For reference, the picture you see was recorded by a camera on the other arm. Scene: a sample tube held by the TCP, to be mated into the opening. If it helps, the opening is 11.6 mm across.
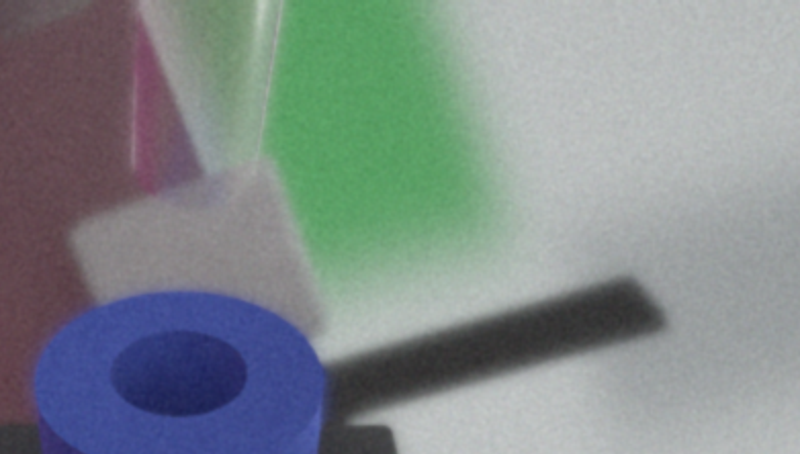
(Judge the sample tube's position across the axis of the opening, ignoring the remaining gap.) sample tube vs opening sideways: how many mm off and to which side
1 mm, right
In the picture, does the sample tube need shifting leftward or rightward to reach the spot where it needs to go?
It needs shifting leftward.
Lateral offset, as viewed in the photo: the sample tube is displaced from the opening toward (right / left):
Right
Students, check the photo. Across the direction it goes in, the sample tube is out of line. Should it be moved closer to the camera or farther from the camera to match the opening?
Closer
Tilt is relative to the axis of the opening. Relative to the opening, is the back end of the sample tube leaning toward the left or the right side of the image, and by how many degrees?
Toward the right side, 4 degrees
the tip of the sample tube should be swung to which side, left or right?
right
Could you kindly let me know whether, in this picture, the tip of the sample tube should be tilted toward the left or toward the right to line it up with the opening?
The tip should be tilted toward the right.
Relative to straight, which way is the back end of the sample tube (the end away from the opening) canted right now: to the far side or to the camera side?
Camera side
